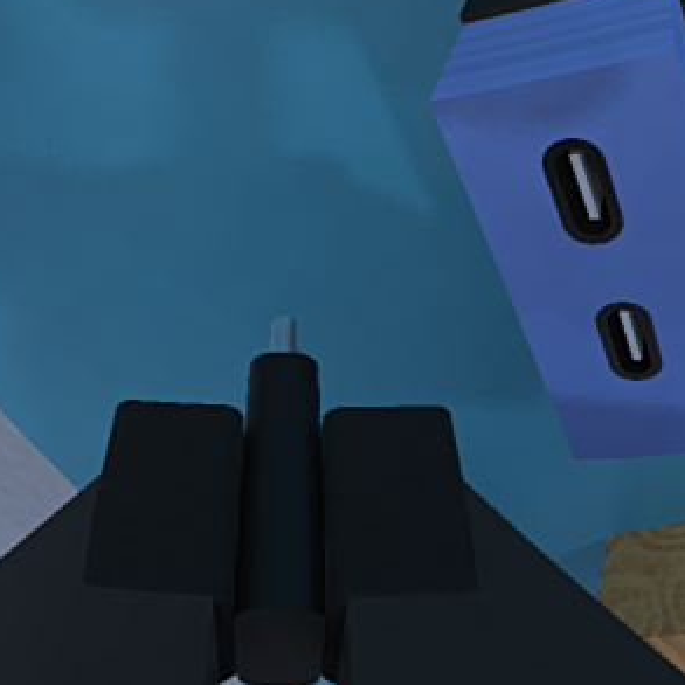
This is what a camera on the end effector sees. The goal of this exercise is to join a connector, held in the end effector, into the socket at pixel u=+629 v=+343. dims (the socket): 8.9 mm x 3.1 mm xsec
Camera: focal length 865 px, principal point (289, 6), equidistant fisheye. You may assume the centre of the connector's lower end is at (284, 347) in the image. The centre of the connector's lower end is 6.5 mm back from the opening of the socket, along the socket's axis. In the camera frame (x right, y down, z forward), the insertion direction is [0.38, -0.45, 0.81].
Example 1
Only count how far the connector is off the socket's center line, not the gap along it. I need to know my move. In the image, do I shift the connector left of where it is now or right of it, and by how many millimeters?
Right of it, 30.2 mm

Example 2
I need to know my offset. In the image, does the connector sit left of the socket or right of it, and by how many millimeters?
Left of it, 30.2 mm
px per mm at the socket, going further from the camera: 7.7

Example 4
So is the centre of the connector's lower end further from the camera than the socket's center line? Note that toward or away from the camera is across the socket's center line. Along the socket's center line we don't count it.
yes

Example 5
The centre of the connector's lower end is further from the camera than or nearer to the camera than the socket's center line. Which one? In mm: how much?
further, 7.4 mm
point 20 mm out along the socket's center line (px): (597, 535)
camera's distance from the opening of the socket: 8.1 cm
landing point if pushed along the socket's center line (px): (309, 300)

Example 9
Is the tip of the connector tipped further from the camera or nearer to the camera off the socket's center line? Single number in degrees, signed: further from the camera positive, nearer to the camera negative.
12

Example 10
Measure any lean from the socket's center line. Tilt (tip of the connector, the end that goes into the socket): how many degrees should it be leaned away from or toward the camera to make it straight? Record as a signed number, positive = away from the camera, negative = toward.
-12°
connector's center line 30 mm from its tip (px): (279, 624)
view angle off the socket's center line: 49 deg

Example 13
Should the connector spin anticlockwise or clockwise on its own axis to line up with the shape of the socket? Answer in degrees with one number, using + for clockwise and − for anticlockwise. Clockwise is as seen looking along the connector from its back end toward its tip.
-25

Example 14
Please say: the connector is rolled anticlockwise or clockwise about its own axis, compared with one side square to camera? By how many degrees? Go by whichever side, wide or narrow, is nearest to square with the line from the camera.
0 deg
